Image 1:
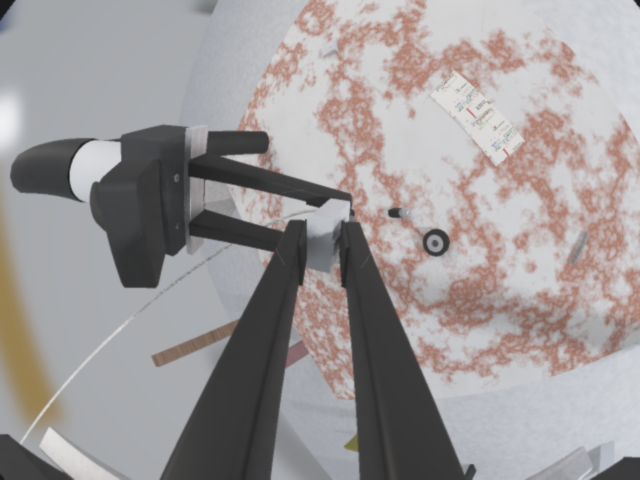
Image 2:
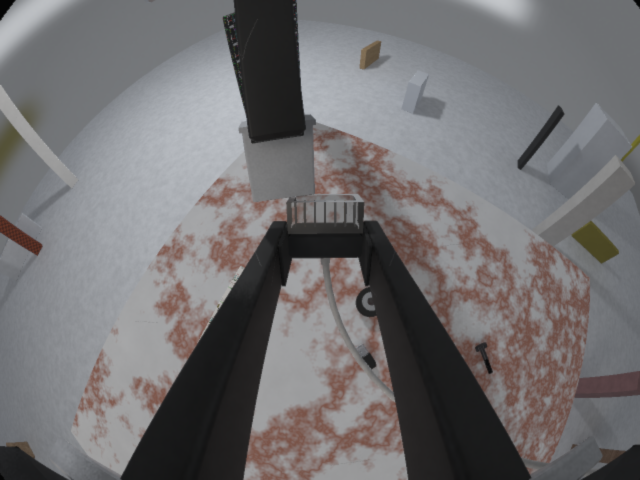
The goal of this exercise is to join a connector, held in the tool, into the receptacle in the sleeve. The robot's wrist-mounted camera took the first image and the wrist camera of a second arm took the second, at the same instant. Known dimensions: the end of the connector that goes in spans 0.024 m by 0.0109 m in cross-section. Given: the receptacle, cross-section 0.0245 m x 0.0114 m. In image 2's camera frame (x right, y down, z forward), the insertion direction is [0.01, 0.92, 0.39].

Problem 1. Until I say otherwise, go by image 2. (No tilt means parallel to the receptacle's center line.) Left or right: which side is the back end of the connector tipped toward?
Left

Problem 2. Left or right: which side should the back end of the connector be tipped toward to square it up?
Right

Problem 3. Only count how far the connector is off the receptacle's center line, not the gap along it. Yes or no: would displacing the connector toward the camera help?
No

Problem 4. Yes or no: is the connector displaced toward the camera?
Yes

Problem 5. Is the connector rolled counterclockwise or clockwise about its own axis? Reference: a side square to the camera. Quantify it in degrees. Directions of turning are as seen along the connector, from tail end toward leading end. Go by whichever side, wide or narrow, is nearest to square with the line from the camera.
1° counterclockwise

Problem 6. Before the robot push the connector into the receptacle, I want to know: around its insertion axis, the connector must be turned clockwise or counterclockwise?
Clockwise

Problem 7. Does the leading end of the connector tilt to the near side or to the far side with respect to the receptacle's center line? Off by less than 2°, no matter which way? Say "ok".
far side

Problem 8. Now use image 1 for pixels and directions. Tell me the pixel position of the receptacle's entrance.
(335, 245)

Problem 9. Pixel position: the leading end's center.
(338, 221)

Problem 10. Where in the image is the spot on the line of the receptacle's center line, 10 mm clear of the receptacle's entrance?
(335, 255)

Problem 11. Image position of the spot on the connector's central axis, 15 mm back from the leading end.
(329, 232)

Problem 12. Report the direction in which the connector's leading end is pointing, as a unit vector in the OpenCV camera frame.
[0.33, -0.44, 0.84]

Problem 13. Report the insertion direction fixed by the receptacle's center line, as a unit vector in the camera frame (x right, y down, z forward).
[0.04, -0.53, 0.84]

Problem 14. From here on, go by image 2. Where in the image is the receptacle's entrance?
(325, 197)

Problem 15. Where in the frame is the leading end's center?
(283, 192)

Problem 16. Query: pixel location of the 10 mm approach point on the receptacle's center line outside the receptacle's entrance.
(324, 173)

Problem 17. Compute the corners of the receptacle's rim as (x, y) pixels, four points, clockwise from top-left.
(296, 195), (353, 195), (356, 200), (293, 201)

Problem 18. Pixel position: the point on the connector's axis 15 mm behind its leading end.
(279, 156)

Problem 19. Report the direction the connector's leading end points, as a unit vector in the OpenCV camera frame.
[0.01, 0.76, 0.65]

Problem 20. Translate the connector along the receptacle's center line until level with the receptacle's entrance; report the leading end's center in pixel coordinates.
(283, 199)

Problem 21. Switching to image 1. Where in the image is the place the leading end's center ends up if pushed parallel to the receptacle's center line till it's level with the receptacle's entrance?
(338, 218)
